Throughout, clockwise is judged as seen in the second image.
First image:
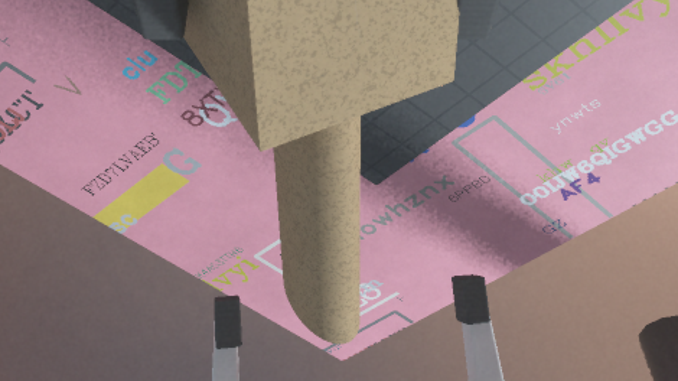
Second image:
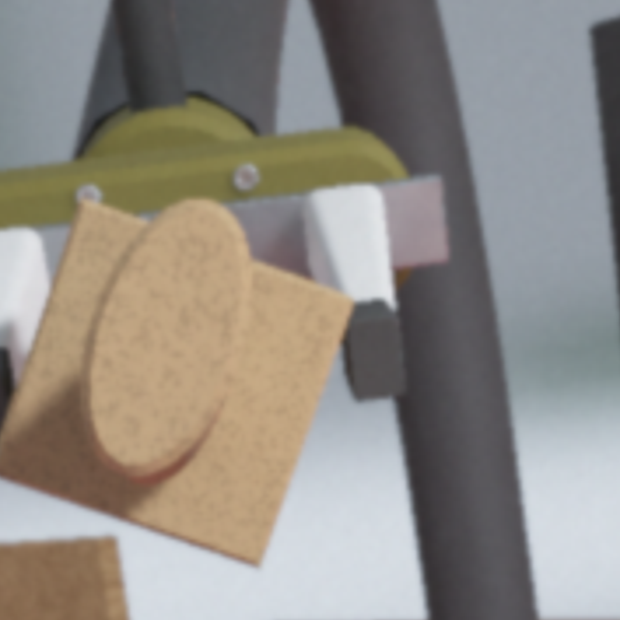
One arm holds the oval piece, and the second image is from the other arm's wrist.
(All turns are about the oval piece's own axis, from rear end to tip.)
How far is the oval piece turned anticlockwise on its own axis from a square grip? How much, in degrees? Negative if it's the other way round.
-27
